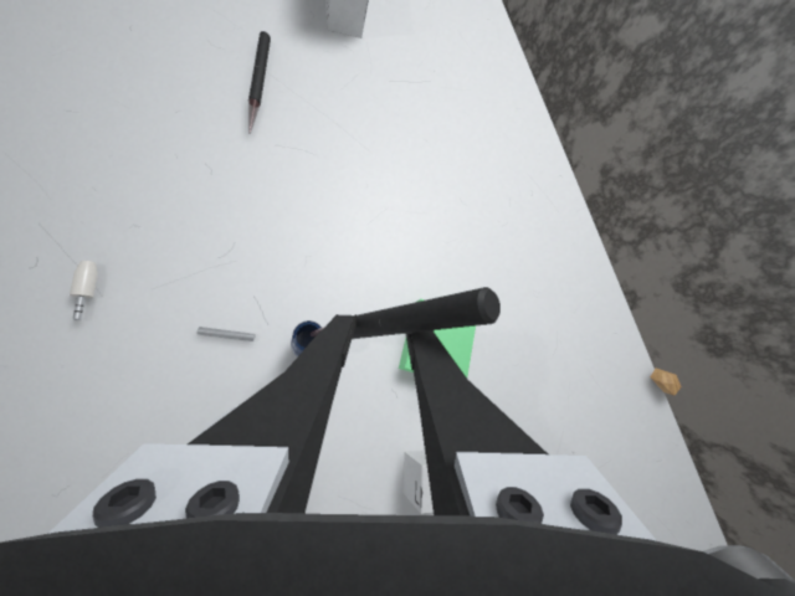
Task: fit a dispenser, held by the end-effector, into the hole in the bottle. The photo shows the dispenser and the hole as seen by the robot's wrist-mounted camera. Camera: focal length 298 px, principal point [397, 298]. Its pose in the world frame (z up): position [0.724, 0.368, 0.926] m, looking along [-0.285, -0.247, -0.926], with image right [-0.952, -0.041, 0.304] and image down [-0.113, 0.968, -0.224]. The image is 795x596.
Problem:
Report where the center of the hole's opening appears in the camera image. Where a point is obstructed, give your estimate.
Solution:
[308, 335]
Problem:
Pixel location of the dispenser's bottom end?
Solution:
[312, 334]
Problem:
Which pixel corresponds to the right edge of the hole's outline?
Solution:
[320, 336]
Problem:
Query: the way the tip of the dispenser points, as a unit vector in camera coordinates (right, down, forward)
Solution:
[-0.65, 0.16, 0.74]
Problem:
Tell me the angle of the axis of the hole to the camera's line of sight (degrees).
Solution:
6
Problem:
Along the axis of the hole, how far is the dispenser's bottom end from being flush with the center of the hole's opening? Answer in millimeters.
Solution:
Hard to tell from nearly end-on: about 2 to 19 mm. A look from the side would help.
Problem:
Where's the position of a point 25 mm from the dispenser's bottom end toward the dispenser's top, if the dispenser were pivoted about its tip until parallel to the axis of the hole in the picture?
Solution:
[314, 327]
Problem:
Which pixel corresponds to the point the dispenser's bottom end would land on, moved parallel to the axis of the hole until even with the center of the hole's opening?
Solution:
[311, 336]
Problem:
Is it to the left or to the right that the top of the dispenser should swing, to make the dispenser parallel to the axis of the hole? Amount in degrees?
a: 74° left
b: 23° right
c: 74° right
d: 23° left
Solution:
d
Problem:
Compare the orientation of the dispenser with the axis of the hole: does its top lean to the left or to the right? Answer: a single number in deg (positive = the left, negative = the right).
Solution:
-23
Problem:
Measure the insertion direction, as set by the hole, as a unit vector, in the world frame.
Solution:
[0.00, 0.00, -1.00]
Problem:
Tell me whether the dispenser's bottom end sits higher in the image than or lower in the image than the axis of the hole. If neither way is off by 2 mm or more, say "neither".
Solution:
neither
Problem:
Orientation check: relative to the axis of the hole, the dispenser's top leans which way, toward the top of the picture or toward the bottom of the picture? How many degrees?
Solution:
1° down
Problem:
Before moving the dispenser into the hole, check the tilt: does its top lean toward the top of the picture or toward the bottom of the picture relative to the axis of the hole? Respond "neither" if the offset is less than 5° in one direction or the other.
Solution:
neither
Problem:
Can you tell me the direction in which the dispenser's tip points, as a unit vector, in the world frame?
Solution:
[0.39, 0.00, -0.92]
